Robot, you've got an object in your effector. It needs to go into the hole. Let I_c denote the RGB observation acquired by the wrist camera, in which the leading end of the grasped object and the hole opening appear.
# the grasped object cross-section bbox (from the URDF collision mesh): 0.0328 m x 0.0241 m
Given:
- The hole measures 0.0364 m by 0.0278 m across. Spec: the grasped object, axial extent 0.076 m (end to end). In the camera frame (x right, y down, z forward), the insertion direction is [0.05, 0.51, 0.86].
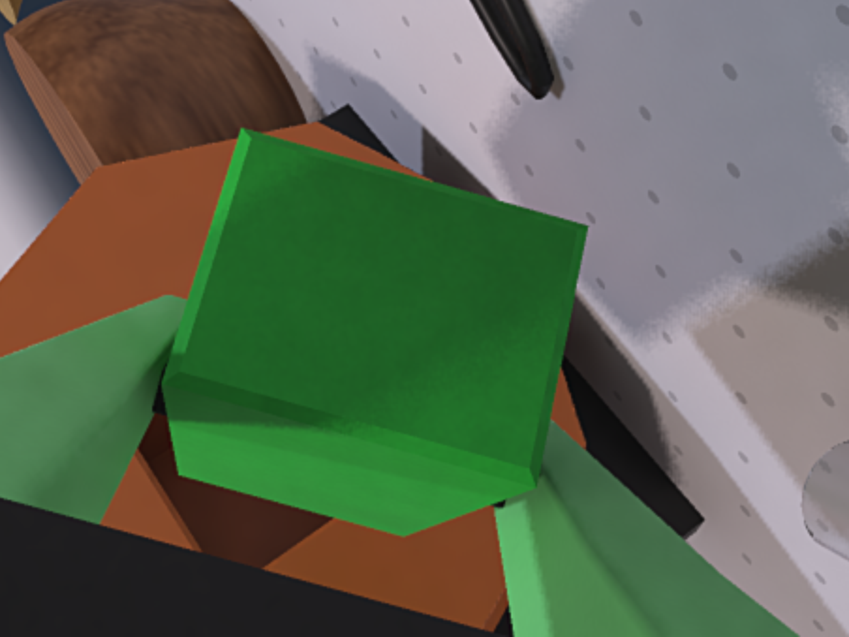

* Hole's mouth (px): (240, 451)
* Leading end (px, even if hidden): (312, 423)
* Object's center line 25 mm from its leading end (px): (329, 395)
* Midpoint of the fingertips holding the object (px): (341, 358)
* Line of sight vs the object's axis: 9 degrees
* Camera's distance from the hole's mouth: 21.3 cm
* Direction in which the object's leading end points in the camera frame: [-0.11, 0.32, 0.94]
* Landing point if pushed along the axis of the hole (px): (326, 485)
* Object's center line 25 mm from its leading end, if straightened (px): (298, 356)
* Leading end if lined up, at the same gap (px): (214, 386)
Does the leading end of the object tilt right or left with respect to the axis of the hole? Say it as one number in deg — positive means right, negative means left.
-5
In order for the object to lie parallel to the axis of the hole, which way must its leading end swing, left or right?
Right
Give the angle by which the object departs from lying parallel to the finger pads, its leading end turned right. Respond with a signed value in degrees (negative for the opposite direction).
0
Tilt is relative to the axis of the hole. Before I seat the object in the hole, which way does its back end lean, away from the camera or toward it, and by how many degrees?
Toward the camera, by 14 degrees.
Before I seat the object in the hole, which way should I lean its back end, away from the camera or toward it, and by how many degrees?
Away from the camera, by 14 degrees.
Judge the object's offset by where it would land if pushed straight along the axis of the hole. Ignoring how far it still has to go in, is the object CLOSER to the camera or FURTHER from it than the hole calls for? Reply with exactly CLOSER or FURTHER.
CLOSER
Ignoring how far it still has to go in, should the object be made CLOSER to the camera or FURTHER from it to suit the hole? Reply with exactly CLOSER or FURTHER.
FURTHER
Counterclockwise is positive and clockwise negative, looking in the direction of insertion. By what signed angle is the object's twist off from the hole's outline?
+41°
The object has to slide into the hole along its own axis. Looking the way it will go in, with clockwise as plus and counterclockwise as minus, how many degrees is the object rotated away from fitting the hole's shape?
-41°
